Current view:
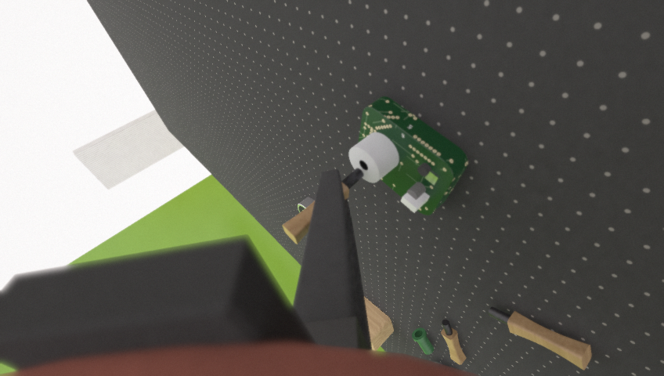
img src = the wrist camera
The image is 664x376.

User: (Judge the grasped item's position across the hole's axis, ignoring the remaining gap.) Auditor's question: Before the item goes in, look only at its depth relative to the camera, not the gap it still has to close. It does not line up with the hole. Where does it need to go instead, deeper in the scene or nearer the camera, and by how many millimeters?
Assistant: Nearer the camera, 4.6 mm
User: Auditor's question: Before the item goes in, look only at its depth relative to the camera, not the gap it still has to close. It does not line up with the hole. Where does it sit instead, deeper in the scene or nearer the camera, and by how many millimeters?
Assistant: Deeper in the scene, 4.6 mm
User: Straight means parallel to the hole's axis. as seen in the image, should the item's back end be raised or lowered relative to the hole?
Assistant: it should be raised.
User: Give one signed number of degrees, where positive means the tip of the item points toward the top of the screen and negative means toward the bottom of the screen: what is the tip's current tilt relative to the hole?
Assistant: 3
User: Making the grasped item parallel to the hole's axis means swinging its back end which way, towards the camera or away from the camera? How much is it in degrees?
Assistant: 3° towards
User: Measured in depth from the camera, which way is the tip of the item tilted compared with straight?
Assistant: Toward the camera
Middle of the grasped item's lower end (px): (360, 172)
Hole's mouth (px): (363, 165)
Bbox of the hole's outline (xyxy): [359, 160, 368, 170]
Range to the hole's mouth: 12.8 cm
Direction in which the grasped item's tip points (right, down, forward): [0.71, -0.62, 0.34]
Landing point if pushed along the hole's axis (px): (361, 171)
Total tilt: 5°
